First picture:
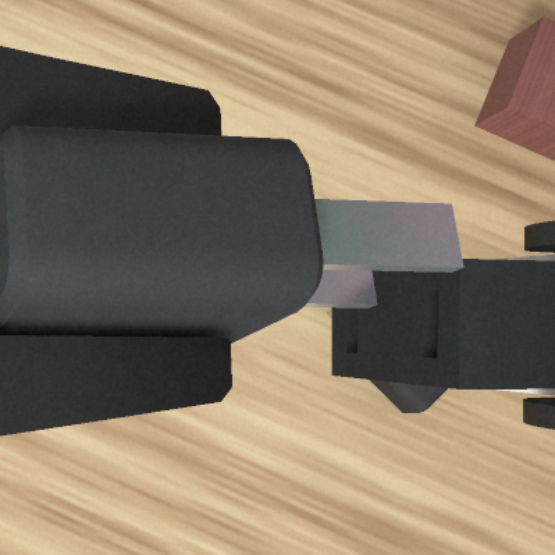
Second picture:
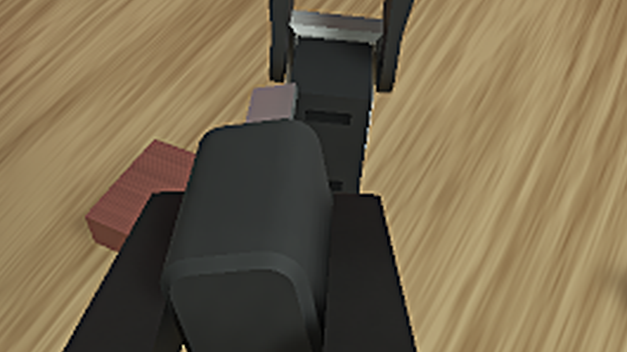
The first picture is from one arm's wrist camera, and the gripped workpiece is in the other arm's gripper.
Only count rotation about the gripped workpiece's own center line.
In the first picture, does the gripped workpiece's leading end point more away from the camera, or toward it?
away

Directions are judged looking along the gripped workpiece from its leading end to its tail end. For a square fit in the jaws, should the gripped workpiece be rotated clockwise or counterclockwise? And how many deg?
counterclockwise, 8.7°

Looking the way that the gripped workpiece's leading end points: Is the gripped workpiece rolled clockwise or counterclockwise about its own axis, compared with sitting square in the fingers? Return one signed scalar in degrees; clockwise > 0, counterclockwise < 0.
-8.7

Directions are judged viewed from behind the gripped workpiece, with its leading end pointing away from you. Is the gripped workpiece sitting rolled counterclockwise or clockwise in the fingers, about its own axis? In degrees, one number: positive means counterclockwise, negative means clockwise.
8.7
